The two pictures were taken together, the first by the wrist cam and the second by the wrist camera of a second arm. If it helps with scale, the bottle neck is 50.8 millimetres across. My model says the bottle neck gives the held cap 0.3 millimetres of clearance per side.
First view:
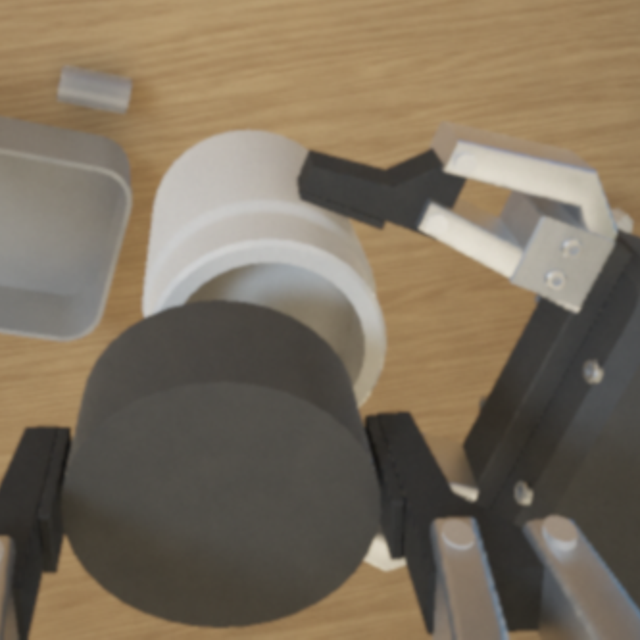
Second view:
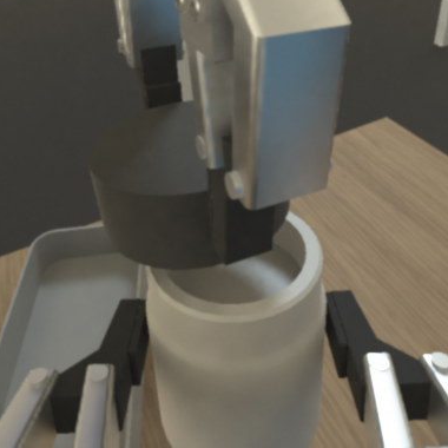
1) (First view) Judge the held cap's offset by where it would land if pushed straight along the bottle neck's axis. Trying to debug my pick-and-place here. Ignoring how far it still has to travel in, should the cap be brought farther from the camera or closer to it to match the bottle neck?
Closer
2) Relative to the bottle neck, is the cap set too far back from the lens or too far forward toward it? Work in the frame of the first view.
Too far back from the lens, 6.1 mm.
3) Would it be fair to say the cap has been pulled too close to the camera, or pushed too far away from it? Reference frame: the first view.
pushed
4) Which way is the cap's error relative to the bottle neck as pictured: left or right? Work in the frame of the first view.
Left
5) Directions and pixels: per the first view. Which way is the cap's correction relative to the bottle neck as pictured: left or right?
Right
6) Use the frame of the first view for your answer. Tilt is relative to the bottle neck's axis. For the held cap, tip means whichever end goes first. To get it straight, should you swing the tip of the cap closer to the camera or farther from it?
farther
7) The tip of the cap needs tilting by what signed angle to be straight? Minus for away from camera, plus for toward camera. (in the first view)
-3°
